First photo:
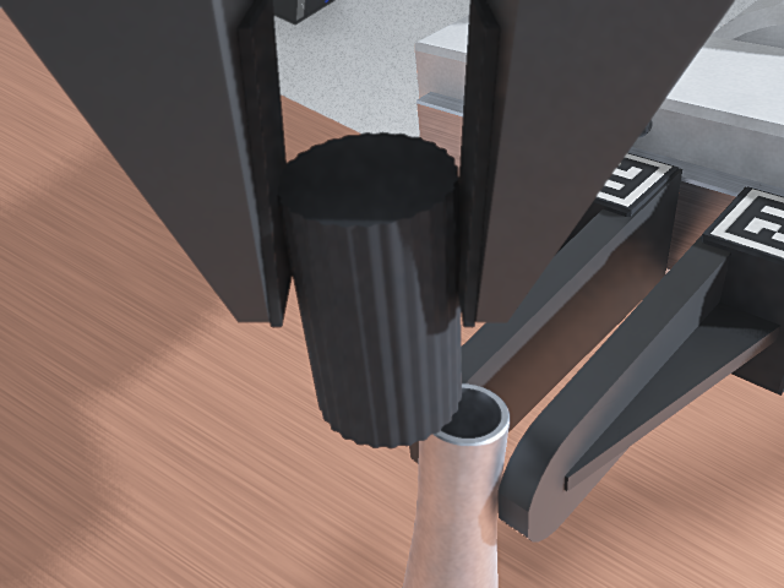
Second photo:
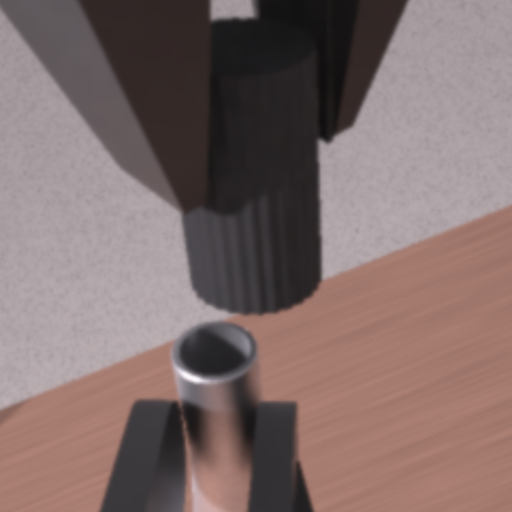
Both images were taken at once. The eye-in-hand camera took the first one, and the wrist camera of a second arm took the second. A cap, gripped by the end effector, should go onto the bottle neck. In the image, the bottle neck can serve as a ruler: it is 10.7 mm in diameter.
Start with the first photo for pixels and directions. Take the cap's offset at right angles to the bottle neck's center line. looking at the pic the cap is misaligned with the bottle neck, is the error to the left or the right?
to the left
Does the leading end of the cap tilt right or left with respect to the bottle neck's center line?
Right
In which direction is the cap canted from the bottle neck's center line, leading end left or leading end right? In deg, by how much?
Right, 4 degrees
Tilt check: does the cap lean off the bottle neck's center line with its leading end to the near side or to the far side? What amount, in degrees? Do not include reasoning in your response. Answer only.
Far side, 6 degrees
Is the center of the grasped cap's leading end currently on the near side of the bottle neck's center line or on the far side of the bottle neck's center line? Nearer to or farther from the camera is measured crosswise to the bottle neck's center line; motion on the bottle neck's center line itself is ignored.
Near side
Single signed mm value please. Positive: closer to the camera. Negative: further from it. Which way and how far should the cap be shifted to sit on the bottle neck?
-2.7
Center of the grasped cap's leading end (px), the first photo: (389, 391)
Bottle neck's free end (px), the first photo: (464, 412)
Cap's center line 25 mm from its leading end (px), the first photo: (369, 204)
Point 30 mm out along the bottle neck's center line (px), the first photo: (483, 183)
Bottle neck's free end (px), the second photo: (214, 349)
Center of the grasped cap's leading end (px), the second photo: (257, 276)
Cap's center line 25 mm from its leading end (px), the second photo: (239, 75)
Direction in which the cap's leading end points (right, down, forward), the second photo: [-0.01, 0.72, 0.70]
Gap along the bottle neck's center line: 5.1 mm
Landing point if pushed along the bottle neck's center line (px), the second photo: (259, 307)
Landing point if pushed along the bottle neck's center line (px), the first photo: (389, 424)
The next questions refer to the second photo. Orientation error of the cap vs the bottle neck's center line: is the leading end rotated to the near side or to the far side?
Near side
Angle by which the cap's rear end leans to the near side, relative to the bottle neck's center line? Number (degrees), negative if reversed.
-7
